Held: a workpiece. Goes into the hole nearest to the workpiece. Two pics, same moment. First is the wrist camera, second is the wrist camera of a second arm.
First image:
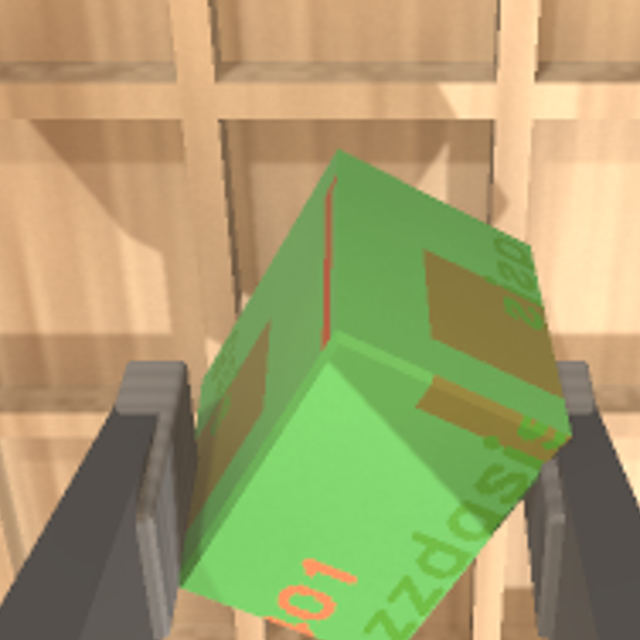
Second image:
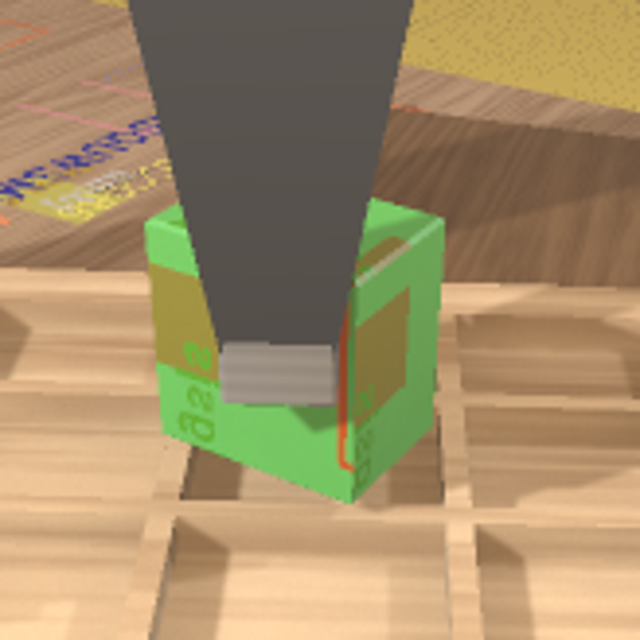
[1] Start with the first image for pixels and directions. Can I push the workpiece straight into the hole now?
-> No. Turn the workpiece 30° anticlockwise, as seen from its tail end. Move the workpiece 0.003 m toward the viewer. Then slide it straight in.
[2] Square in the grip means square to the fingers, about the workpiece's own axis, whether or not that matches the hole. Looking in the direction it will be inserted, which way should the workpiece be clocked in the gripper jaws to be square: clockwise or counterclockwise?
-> Counterclockwise
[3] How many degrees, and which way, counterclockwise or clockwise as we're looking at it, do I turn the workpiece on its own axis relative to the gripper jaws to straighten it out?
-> 30 degrees counterclockwise
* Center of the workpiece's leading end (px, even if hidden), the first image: [361, 311]
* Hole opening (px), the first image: [360, 277]
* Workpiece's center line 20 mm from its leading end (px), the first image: [363, 409]
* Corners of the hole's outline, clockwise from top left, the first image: [218, 118], [495, 118], [482, 412], [244, 412]
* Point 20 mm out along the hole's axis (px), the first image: [355, 372]
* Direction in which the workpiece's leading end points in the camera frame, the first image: [-0.03, -0.60, 0.80]
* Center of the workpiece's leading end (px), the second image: [298, 433]
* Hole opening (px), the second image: [317, 449]
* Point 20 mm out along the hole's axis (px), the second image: [317, 341]
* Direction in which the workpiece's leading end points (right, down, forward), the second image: [-0.04, 0.79, 0.61]
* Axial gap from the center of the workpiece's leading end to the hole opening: 0.003 m
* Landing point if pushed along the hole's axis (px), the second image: [298, 449]
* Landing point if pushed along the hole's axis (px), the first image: [362, 298]
